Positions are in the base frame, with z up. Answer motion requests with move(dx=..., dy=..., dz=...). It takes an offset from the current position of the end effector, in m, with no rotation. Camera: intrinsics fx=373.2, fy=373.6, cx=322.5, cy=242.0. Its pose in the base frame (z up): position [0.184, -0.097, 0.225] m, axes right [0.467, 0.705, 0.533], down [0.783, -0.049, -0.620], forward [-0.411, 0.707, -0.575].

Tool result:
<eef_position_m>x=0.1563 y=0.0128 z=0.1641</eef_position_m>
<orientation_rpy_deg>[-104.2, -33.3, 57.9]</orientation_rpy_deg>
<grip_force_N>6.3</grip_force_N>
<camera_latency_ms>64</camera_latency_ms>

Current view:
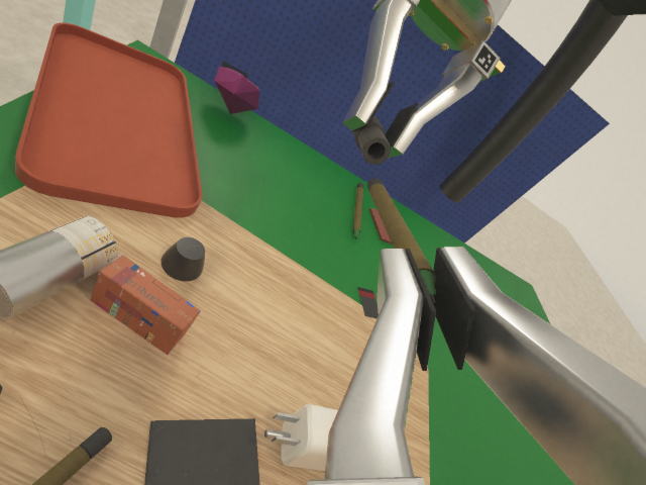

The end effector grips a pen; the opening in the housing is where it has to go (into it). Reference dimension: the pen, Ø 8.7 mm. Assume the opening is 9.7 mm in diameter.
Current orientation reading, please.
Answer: [-104.2, -33.3, 57.9]
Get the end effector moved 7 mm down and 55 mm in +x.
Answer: move(dx=0.0550, dy=0.0000, dz=-0.0070)
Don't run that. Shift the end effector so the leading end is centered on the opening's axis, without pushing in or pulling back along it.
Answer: move(dx=-0.0093, dy=-0.0066, dz=0.0165)
